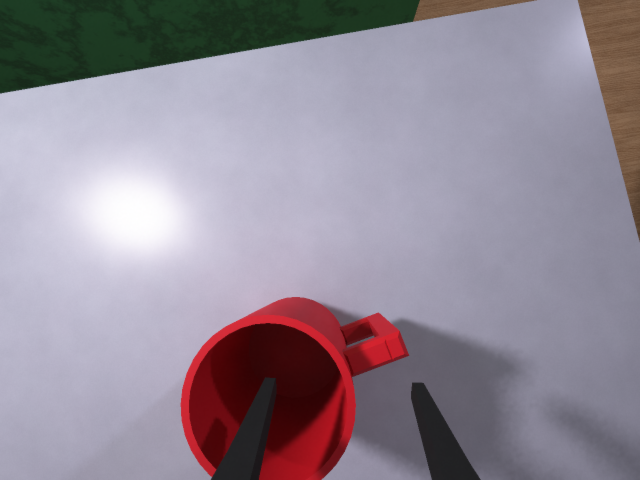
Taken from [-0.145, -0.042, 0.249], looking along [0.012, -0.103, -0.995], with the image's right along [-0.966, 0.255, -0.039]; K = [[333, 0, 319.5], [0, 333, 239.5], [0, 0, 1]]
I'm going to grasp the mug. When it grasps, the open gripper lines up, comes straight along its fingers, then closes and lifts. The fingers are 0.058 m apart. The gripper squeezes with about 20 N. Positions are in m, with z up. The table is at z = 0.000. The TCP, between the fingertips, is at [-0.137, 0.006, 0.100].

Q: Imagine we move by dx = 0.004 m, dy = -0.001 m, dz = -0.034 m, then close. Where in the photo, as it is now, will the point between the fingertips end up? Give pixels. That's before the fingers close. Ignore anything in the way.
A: [334, 365]

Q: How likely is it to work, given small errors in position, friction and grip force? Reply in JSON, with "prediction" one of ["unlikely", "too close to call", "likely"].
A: {"prediction": "likely"}
